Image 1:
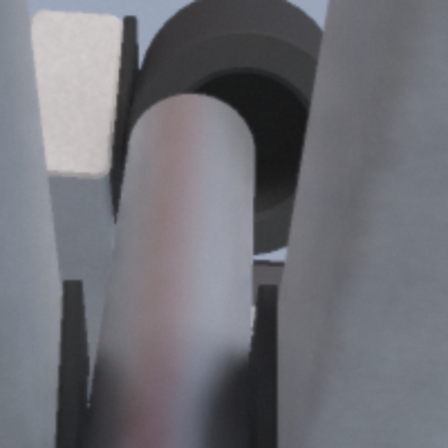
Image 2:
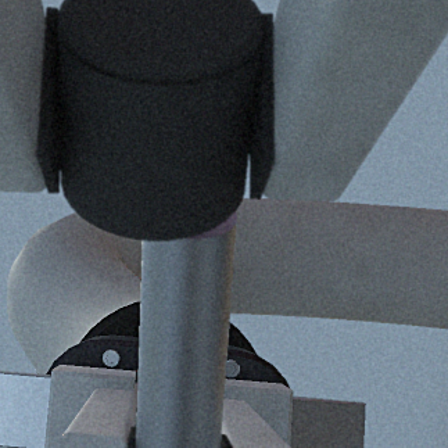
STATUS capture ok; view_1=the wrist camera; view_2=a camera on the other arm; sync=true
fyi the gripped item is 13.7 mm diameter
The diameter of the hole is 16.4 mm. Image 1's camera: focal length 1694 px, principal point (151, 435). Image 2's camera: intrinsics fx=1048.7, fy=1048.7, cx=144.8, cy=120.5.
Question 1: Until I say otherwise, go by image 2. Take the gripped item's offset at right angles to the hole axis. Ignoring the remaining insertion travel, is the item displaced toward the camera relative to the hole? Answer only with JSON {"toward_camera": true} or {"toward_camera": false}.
{"toward_camera": false}
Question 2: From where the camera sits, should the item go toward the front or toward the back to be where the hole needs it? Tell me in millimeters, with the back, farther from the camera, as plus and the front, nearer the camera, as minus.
-0.8 mm
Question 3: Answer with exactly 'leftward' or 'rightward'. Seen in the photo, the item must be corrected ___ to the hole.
leftward
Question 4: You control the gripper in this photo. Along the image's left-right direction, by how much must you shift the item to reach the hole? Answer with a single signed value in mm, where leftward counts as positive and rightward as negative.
+5.6 mm
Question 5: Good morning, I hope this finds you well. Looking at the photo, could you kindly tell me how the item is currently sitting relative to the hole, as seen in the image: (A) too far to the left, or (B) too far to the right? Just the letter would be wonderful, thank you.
B
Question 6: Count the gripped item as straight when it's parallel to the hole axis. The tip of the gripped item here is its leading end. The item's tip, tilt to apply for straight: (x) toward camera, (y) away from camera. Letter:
x
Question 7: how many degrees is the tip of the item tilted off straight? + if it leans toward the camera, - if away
-11°
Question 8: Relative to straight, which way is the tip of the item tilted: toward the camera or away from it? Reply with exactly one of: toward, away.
away
